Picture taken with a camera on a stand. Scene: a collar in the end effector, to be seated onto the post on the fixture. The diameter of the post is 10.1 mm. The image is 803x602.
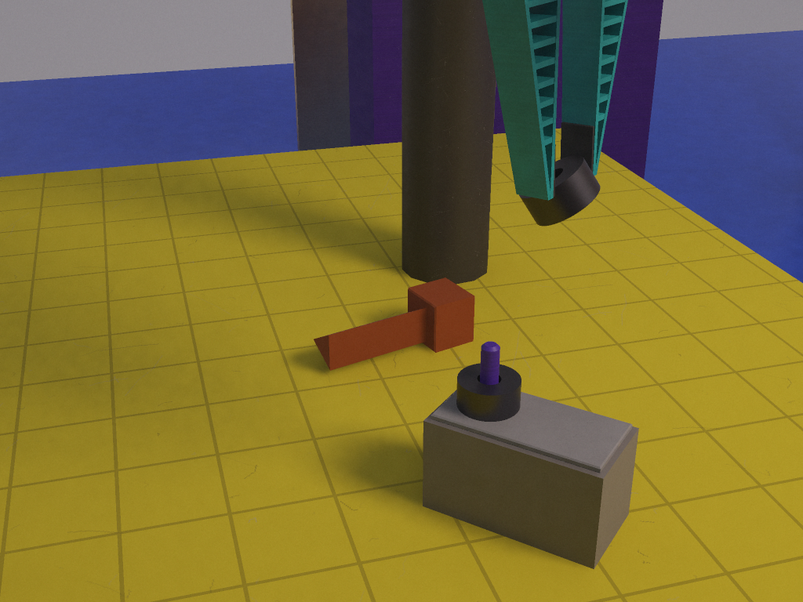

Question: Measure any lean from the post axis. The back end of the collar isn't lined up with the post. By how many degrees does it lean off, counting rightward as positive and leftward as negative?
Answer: -33°
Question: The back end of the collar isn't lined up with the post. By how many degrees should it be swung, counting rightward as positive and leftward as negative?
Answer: +33°
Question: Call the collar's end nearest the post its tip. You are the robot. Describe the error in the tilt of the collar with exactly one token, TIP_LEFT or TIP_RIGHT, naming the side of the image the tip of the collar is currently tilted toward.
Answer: TIP_RIGHT
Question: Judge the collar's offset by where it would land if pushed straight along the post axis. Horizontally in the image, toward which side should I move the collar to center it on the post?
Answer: The left.
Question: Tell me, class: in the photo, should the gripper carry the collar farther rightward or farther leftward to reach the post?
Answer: It should carry it farther leftward.
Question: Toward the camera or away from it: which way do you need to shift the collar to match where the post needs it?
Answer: Away
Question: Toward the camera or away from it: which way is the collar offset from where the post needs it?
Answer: Toward
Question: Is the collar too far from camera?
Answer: No
